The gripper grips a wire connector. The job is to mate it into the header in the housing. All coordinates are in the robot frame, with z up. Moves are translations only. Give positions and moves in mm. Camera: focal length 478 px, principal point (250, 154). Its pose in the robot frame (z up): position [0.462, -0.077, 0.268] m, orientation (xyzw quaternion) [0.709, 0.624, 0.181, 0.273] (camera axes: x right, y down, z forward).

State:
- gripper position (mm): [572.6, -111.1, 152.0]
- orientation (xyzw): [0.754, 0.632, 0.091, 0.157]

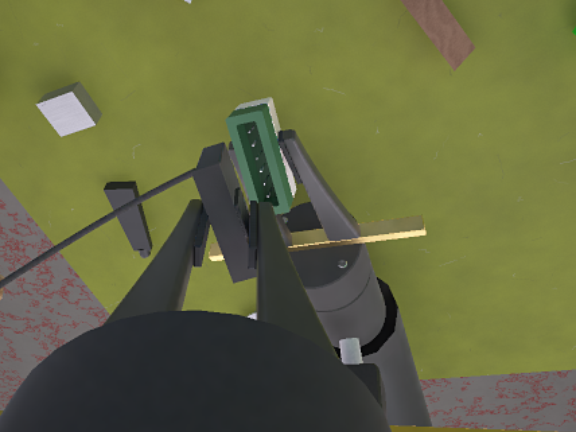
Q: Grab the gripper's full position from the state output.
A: [572.6, -111.1, 152.0]

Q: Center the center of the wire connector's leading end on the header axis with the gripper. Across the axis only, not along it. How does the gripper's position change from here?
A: [1.3, 3.8, 0.8]

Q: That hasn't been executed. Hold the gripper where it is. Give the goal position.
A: [572.6, -111.1, 152.0]
